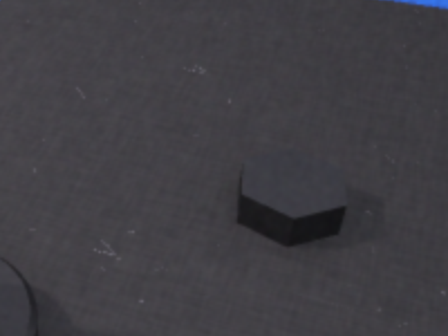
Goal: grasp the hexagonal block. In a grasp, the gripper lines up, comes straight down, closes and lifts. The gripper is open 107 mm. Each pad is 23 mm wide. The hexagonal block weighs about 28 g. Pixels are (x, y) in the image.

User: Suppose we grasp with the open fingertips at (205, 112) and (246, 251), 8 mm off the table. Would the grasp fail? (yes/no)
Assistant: yes
